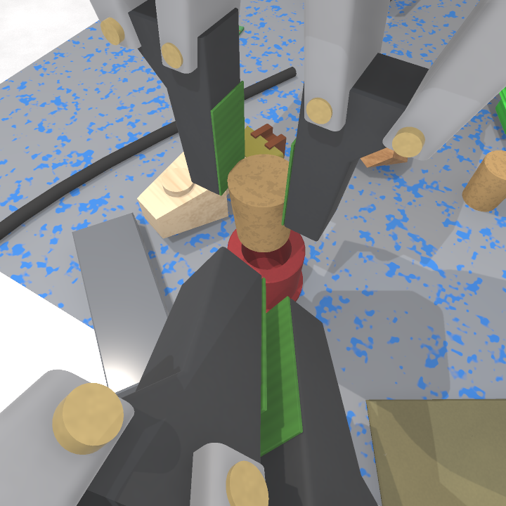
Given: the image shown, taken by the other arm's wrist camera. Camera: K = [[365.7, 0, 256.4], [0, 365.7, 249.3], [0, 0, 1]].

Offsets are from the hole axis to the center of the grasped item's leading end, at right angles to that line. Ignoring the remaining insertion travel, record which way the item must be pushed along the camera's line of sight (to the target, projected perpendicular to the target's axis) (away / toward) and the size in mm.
Away, 5 mm
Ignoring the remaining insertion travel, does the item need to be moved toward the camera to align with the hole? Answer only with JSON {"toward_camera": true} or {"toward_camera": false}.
{"toward_camera": false}
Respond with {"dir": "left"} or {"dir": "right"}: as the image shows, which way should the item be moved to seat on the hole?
{"dir": "right"}
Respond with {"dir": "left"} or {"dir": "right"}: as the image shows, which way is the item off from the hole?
{"dir": "left"}
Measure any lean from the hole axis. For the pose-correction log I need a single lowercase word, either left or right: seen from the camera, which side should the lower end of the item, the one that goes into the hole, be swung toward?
left
